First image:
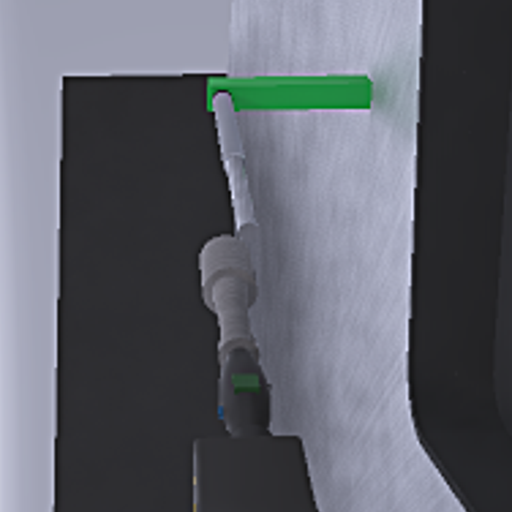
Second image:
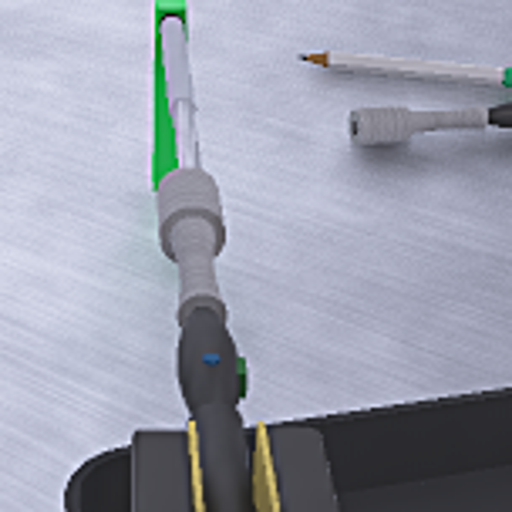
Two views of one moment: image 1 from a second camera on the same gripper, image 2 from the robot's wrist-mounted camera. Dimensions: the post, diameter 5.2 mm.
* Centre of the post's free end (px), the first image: [248, 231]
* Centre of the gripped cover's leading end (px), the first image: [225, 258]
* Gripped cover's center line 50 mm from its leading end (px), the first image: [239, 359]
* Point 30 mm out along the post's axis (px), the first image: [258, 282]
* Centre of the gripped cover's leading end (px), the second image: [187, 194]
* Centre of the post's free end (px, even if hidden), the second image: [194, 200]
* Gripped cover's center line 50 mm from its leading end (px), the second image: [202, 320]
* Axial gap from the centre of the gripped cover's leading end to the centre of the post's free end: 11.4 mm
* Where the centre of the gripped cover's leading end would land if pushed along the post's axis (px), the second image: [184, 172]
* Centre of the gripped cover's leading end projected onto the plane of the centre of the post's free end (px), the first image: [222, 240]
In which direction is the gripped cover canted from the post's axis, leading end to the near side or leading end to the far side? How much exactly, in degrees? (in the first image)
0 degrees
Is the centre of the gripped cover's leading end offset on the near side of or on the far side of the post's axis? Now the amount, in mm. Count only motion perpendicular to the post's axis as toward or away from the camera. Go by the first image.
Far side, 1.2 mm
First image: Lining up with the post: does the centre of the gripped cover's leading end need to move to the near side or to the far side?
Near side
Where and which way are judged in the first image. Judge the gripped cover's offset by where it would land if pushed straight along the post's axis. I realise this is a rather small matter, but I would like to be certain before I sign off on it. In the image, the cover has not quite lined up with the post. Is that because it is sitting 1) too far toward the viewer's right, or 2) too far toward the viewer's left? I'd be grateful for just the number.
2
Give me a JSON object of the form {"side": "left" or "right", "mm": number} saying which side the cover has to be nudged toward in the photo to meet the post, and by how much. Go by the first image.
{"side": "right", "mm": 6.8}
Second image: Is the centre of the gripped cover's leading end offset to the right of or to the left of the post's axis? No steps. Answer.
Left
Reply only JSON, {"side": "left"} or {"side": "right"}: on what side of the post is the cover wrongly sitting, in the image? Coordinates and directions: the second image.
{"side": "left"}
